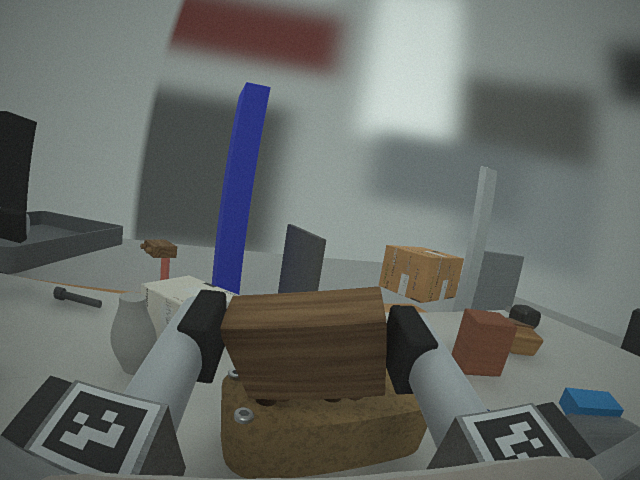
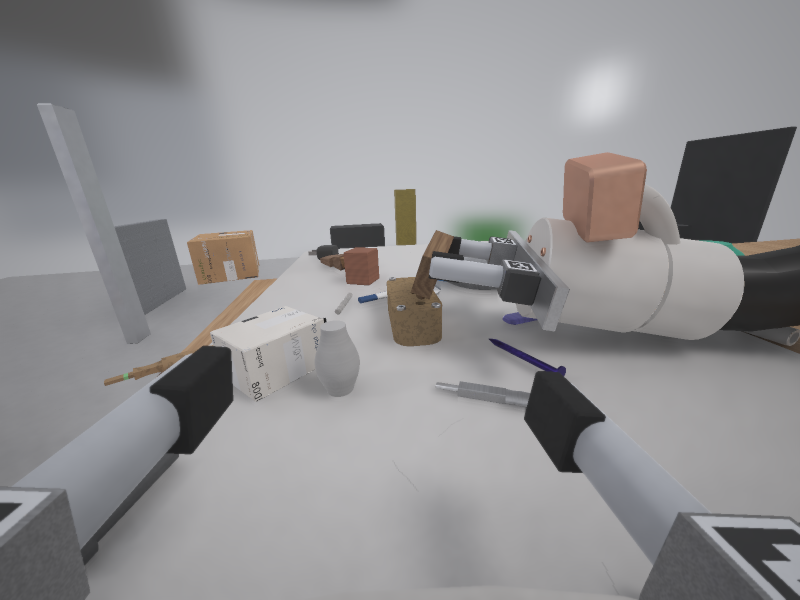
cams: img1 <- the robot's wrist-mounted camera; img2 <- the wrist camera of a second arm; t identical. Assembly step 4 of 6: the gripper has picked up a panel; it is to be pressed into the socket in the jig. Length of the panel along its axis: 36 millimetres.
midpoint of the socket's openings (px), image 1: [299, 398]
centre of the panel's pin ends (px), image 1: [319, 394]
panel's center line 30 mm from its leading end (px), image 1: [304, 325]
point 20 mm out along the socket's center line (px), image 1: [308, 347]
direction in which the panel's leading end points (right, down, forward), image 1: [0.12, 0.89, 0.45]
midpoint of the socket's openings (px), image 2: [417, 297]
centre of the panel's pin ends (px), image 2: [424, 287]
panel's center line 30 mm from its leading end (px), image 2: [436, 252]
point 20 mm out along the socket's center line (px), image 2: [417, 270]
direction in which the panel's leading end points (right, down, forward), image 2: [-0.23, 0.74, 0.63]
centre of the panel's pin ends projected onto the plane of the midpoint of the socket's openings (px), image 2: [424, 295]
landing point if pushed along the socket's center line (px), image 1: [316, 407]
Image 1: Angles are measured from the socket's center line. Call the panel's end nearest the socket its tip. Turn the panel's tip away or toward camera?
toward
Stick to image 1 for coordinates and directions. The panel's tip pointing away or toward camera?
away
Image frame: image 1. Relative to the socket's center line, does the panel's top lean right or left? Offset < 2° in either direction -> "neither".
left
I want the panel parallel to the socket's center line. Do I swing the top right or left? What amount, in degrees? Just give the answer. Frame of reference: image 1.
right, 14°
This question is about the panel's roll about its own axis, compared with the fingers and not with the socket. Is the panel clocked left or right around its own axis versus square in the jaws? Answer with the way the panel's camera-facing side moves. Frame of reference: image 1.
left
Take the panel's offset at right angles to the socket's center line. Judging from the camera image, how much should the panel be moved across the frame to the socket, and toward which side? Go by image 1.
6.0 mm toward the left
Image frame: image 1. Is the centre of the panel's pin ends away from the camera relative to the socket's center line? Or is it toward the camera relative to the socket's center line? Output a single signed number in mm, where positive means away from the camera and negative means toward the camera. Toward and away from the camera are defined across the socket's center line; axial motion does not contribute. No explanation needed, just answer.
-3.3
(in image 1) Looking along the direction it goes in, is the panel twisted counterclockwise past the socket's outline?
No.
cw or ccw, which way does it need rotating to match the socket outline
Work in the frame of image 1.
ccw
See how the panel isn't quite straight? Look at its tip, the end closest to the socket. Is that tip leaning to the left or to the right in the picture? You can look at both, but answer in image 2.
Left
